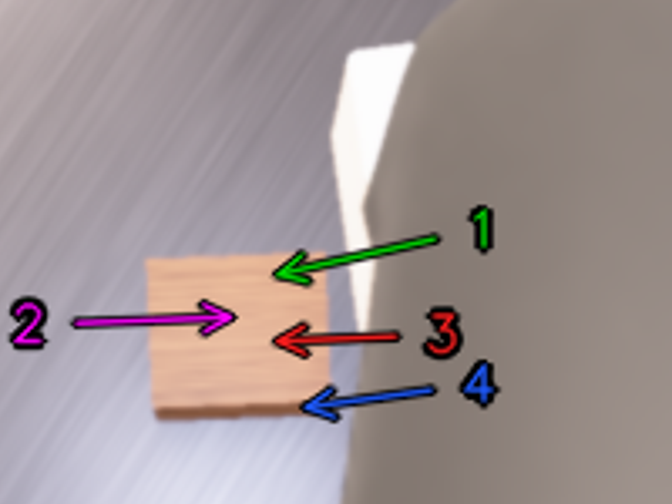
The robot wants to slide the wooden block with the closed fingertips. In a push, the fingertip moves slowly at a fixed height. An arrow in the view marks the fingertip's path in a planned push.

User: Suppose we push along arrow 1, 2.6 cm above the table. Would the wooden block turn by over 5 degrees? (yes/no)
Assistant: yes
